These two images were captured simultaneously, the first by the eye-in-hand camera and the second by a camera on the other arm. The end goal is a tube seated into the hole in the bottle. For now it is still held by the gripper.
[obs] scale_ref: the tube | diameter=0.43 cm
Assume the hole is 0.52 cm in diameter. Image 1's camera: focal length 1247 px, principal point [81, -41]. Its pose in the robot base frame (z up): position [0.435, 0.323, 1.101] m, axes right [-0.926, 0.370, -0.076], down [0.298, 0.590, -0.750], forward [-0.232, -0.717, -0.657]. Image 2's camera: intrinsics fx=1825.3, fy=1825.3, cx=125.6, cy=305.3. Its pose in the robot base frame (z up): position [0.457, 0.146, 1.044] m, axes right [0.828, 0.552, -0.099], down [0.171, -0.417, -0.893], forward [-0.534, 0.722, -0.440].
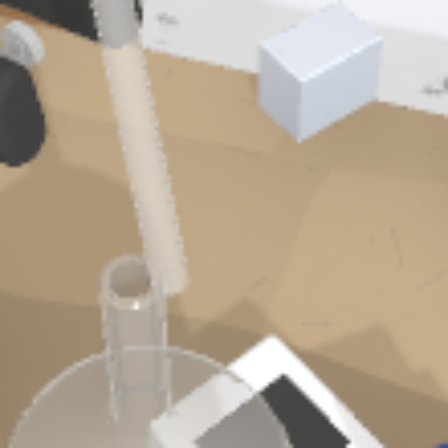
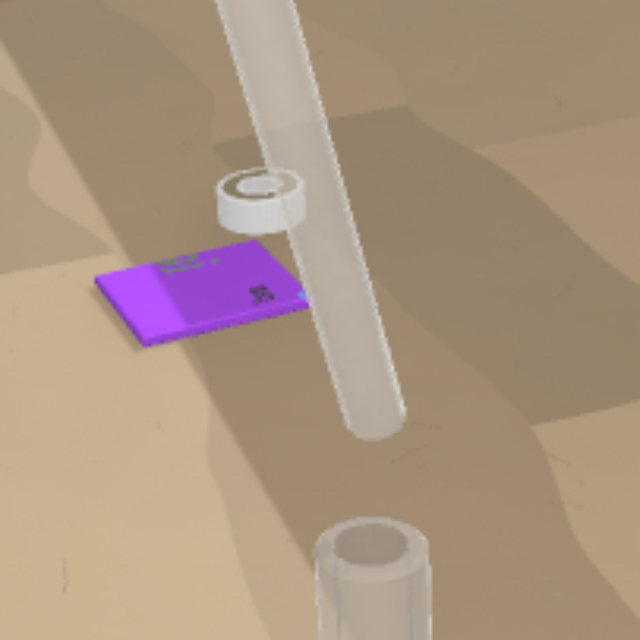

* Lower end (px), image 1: [170, 283]
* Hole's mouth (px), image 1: [130, 279]
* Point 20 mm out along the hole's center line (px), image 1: [121, 175]
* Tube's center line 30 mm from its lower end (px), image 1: [123, 54]
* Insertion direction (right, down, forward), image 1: [0.08, 0.75, 0.66]
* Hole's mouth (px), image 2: [371, 544]
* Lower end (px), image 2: [375, 417]
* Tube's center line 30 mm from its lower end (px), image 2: [280, 89]
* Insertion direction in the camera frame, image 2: [0.10, 0.89, 0.44]
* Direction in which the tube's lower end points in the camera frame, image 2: [0.28, 0.70, 0.66]
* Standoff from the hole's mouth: 6 mm
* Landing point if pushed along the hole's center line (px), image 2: [379, 491]
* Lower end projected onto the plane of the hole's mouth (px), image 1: [171, 313]
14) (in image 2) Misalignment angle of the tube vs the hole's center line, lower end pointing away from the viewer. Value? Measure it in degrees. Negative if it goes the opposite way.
17
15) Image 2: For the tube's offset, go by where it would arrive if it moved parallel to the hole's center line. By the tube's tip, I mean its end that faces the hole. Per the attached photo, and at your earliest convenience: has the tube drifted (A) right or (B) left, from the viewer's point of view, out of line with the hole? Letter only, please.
A
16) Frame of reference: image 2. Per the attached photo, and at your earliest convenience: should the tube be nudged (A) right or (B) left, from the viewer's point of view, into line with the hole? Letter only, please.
B
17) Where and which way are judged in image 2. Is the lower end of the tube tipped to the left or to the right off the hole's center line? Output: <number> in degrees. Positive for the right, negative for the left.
9
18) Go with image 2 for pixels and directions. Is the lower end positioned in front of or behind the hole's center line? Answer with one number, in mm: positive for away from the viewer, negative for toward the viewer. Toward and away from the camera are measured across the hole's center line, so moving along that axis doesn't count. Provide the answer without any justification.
7
